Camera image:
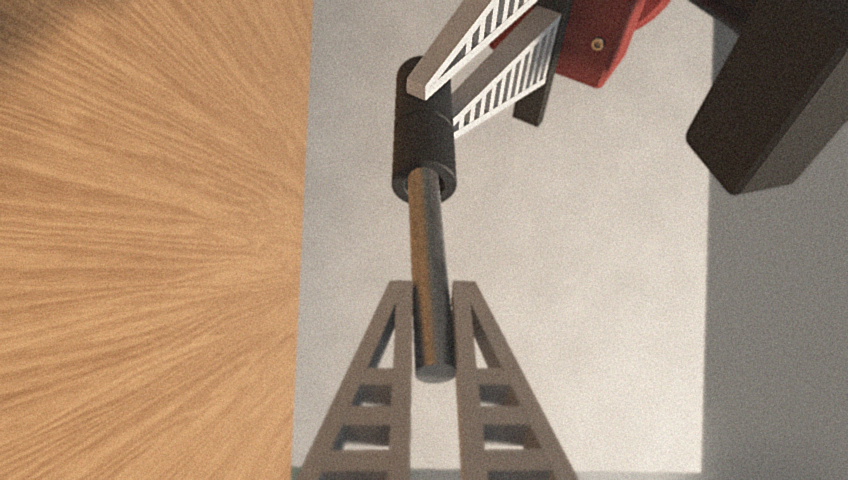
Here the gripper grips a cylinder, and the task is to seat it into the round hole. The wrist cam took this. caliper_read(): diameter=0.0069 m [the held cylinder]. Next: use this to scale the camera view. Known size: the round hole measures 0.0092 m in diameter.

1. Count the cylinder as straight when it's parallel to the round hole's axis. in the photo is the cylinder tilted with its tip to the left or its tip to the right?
left
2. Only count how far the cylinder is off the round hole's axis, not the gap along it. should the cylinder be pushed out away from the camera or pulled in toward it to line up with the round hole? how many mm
pushed out away from the camera, 5.3 mm
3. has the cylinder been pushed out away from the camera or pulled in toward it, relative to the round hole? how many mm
pulled in toward the camera, 5.3 mm
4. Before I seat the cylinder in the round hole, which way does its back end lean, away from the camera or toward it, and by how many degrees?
Toward the camera, by 4.0 degrees.
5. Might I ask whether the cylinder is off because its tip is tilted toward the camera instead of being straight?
No
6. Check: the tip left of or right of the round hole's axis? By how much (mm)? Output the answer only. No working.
Left, 0.2 mm
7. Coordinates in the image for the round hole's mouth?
[424, 185]
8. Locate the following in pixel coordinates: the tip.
[423, 179]
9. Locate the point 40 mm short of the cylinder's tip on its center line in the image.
[433, 334]
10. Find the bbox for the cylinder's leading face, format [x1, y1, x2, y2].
[407, 167, 438, 190]
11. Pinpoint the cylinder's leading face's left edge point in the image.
[407, 179]
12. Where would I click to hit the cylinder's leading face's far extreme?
[423, 190]
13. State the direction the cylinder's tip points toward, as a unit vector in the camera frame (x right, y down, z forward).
[-0.05, -0.76, 0.65]
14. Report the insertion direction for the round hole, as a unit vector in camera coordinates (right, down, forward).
[-0.01, -0.80, 0.60]
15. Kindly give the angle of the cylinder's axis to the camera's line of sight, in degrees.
41.8°
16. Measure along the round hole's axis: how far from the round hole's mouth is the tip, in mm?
3.0 mm
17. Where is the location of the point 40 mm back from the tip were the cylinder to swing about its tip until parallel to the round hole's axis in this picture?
[424, 342]
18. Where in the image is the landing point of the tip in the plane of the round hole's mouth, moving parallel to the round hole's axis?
[423, 169]
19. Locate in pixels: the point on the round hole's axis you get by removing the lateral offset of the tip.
[424, 195]
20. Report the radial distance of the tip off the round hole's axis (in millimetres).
5.4 mm
